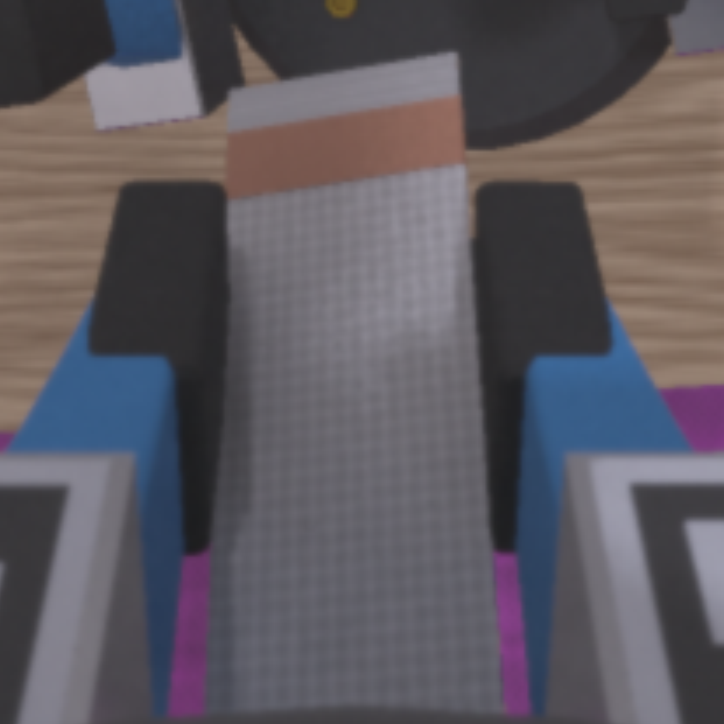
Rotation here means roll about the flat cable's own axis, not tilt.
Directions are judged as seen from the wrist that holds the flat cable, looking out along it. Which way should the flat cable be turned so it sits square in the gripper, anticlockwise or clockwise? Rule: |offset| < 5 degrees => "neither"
clockwise

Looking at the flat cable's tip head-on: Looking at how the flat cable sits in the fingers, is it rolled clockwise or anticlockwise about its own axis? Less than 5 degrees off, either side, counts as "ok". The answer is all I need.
clockwise

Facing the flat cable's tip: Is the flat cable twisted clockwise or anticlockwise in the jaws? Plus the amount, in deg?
clockwise, 16 degrees
